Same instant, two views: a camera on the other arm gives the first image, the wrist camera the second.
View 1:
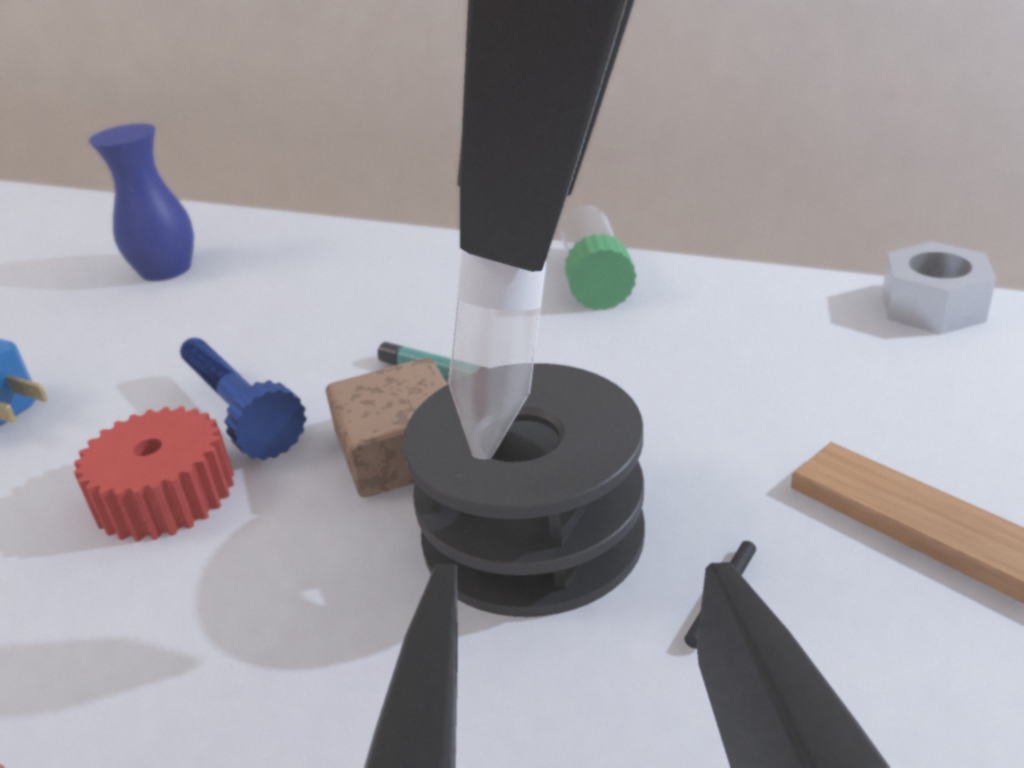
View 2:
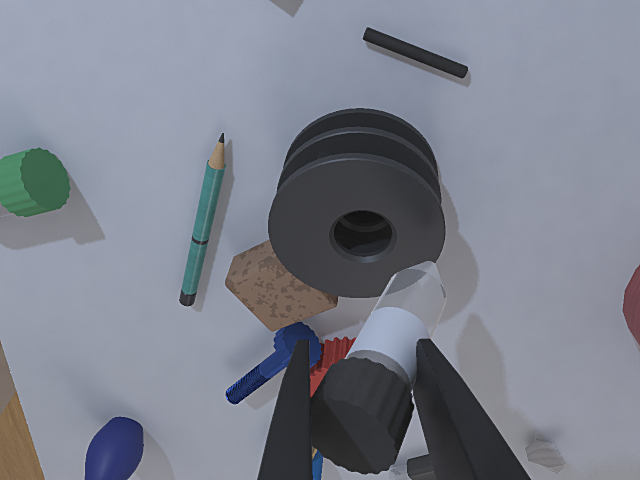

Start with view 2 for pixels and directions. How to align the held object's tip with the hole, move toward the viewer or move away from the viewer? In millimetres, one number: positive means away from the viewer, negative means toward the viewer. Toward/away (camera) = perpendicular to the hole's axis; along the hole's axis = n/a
-4.7
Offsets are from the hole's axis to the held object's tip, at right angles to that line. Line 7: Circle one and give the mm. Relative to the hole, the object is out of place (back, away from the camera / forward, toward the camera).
Back, away from the camera, 4.7 mm
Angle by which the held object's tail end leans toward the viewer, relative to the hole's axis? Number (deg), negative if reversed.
9.3
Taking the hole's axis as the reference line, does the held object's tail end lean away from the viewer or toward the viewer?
toward
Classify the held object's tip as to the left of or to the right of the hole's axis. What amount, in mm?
22.0 mm right
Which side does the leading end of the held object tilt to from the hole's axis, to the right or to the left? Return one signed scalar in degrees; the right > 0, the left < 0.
17.7
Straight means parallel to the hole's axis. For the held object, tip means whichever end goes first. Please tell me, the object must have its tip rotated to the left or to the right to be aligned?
To the left.
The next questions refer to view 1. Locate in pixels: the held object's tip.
(482, 455)
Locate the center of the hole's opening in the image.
(518, 433)
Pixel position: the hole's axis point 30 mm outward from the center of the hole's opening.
(507, 329)
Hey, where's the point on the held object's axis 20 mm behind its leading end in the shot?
(491, 371)
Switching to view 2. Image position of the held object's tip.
(429, 266)
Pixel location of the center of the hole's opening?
(362, 237)
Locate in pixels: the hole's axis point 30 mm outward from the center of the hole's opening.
(359, 300)
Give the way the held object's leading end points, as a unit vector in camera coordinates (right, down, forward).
[0.41, -0.47, 0.78]
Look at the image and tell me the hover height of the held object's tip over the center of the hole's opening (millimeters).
10.2
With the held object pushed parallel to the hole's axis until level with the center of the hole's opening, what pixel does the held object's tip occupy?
(427, 247)
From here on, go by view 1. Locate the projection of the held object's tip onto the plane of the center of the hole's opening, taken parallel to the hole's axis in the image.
(486, 490)
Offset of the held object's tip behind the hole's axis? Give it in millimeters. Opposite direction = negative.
-20.5
